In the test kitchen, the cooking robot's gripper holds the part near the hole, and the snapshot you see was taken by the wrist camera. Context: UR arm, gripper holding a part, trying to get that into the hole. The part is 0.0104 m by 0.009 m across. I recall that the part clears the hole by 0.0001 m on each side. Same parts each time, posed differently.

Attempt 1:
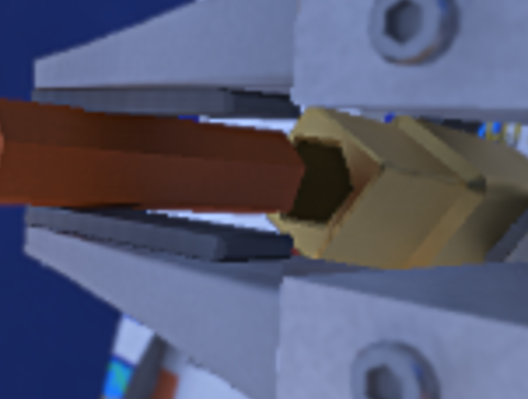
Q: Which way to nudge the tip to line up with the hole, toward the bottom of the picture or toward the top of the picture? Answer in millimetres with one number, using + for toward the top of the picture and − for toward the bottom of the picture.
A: 0.0
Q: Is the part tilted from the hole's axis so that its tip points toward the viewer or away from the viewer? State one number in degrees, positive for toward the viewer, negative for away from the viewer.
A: +4

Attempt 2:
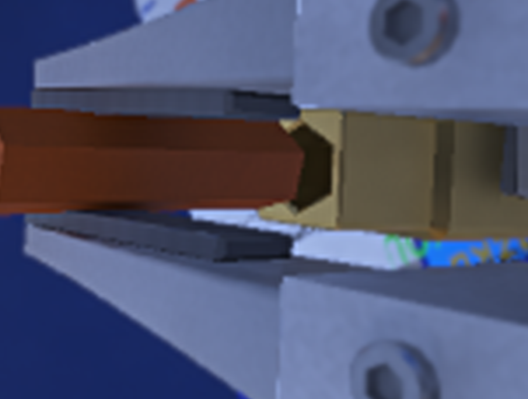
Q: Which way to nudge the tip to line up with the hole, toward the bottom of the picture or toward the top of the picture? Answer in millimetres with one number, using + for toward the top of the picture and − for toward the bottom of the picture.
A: -0.1
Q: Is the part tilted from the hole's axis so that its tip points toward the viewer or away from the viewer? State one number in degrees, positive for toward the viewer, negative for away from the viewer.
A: 0

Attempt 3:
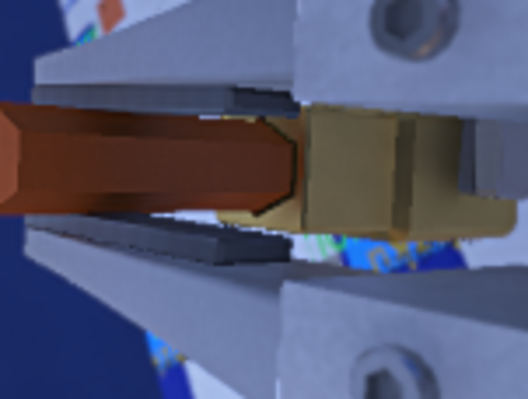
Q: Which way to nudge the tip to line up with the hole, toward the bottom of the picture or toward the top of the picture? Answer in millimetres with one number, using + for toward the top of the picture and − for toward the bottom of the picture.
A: -0.1
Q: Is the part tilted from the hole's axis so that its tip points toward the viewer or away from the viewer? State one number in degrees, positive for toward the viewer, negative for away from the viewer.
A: 0

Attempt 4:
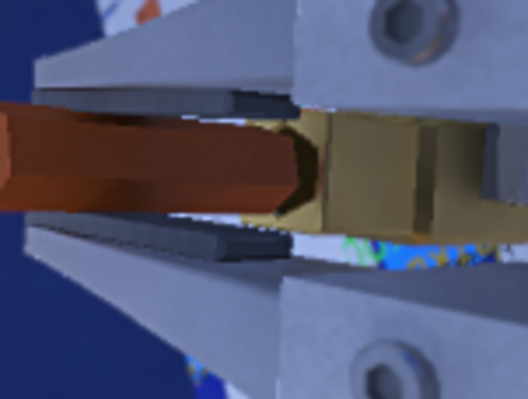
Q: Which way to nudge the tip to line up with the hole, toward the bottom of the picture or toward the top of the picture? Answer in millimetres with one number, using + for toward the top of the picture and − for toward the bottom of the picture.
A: +0.1
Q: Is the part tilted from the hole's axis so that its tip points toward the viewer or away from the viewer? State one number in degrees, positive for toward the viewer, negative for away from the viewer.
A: 0

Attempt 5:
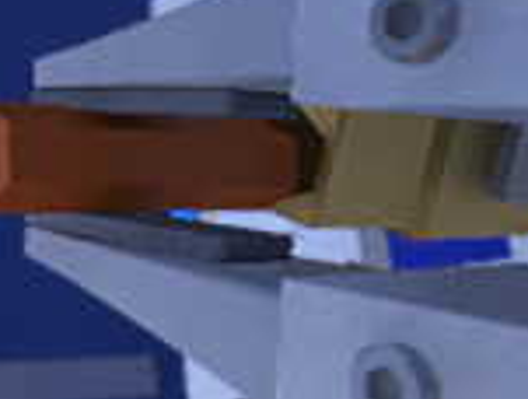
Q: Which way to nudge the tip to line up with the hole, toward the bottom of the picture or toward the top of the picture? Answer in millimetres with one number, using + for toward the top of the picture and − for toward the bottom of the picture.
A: +1.6
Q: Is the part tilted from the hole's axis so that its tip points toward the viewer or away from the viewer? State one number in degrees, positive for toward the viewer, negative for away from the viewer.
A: 0

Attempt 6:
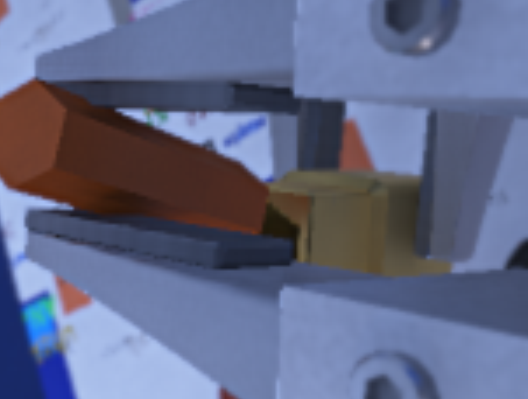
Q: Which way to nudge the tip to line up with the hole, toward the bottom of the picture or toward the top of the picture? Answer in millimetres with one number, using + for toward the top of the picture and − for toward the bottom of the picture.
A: -5.1
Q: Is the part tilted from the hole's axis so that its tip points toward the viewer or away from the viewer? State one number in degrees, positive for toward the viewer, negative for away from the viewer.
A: -3

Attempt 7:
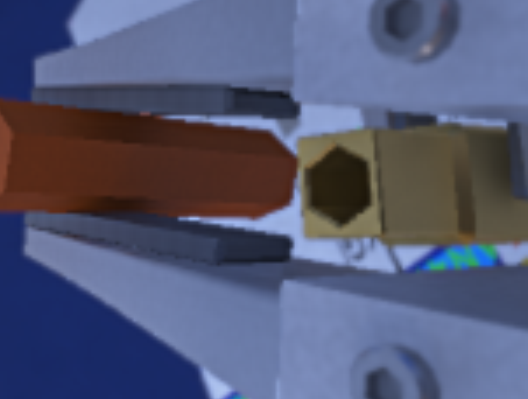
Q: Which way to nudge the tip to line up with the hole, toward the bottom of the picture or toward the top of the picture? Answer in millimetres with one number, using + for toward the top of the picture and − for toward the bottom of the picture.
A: -1.1
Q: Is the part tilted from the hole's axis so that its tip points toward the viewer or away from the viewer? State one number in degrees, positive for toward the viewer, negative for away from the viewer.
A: 0

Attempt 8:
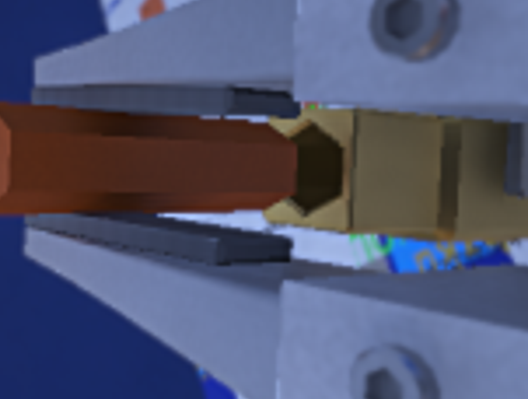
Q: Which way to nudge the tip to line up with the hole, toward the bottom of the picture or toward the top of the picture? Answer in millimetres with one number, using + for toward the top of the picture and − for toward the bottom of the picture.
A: 0.0
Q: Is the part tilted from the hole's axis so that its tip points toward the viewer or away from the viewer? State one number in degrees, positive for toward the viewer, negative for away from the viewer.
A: 0
